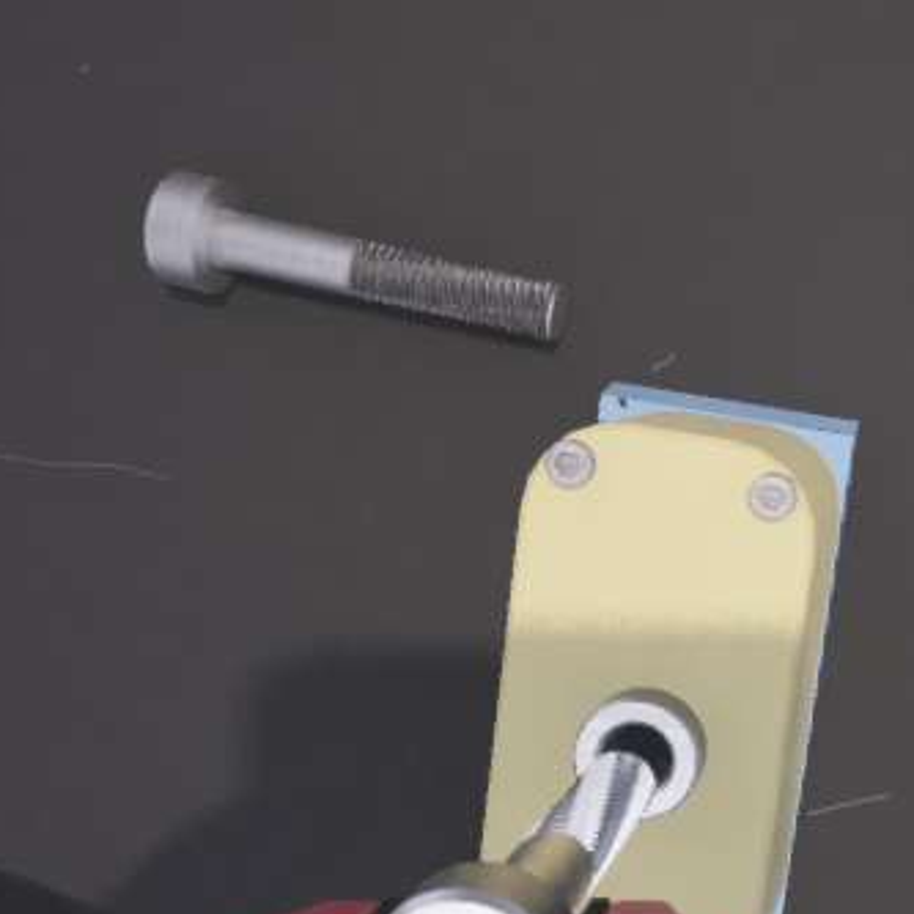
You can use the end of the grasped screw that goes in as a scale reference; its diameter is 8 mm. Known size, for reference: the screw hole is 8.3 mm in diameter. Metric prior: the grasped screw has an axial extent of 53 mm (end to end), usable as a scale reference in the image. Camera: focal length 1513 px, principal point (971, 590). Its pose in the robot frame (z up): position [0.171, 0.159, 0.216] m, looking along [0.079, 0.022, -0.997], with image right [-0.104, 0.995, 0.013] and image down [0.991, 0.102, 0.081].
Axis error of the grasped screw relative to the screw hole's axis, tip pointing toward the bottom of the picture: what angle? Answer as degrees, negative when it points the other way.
0
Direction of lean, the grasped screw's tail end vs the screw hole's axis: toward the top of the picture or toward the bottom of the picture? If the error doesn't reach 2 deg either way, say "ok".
ok
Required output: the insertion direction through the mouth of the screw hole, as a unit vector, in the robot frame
[-0.08, 0.00, -1.00]
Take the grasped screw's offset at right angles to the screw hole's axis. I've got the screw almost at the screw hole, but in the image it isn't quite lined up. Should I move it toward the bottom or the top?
top
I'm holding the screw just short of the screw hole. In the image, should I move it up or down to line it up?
up
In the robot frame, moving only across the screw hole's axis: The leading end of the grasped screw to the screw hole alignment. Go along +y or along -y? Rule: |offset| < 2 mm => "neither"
neither
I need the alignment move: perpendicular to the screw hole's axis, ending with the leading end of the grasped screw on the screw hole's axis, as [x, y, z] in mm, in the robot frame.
[-0.6, -0.1, 0.1]
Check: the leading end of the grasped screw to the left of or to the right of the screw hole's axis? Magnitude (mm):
0.0 mm
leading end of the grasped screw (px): (620, 784)
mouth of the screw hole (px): (635, 760)
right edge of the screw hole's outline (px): (671, 760)
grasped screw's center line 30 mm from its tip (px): (545, 879)
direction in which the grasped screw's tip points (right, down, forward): [0.00, -0.16, 0.99]
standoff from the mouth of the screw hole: 7.5 mm
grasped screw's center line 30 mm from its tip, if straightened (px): (545, 879)
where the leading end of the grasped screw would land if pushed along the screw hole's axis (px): (635, 765)
